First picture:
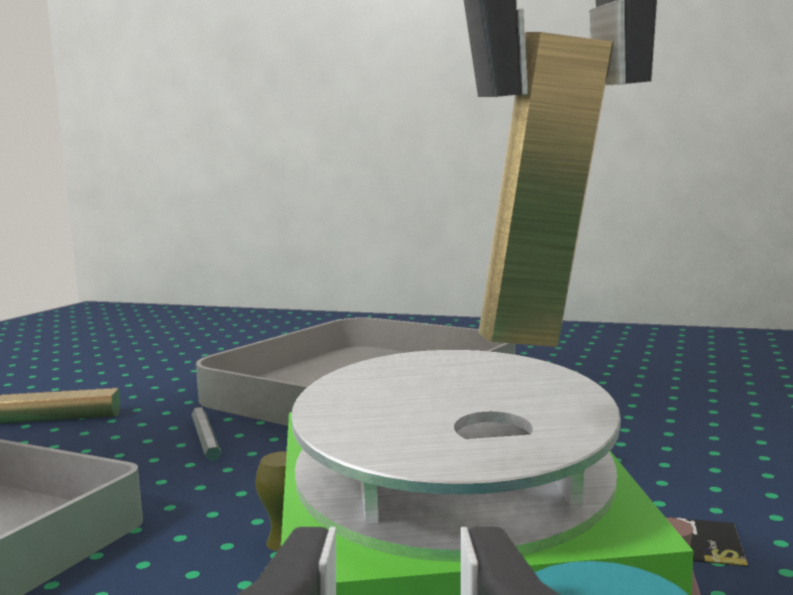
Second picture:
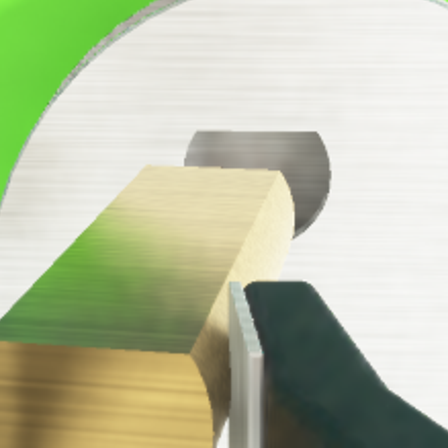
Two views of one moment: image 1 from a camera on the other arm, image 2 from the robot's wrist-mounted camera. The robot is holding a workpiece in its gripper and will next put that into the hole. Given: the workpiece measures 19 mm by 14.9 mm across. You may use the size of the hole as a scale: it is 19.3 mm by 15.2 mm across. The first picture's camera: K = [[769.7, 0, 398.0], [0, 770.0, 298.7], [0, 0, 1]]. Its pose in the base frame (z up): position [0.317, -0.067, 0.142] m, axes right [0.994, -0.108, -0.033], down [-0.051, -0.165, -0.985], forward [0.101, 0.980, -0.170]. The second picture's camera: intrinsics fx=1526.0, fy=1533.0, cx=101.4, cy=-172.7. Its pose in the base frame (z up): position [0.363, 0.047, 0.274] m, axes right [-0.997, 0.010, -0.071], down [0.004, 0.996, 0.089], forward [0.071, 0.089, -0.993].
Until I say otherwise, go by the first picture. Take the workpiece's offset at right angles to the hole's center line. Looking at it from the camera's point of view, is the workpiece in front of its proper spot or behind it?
behind

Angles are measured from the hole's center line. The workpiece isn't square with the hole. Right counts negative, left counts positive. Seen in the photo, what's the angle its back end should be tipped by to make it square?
8°

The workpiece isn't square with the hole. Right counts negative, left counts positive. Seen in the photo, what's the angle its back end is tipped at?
-8°

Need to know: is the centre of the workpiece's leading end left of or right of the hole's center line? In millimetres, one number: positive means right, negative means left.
5.7

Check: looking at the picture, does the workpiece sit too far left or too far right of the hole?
Too far right

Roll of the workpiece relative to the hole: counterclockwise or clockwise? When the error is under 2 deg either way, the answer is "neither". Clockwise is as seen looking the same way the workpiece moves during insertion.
neither
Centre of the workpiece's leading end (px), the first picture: (518, 336)
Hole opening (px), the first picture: (493, 427)
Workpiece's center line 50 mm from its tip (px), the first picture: (554, 122)
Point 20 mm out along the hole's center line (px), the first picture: (493, 350)
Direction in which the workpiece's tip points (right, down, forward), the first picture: [-0.12, 0.96, 0.27]
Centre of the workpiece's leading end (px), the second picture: (212, 214)
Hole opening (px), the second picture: (256, 174)
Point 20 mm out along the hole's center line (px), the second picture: (262, 210)
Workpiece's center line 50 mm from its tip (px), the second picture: (130, 346)
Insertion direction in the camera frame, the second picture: [0.07, 0.01, 1.00]
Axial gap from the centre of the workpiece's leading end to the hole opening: 23.1 mm
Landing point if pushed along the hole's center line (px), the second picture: (212, 171)
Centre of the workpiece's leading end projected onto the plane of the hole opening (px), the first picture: (516, 425)
